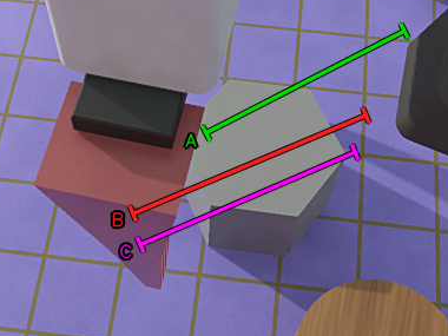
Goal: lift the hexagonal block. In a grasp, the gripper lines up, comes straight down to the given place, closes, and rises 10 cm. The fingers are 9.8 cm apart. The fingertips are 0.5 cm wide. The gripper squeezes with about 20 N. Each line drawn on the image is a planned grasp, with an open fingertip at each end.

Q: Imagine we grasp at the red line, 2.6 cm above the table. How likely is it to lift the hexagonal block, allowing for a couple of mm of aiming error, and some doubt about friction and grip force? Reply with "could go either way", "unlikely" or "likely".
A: likely
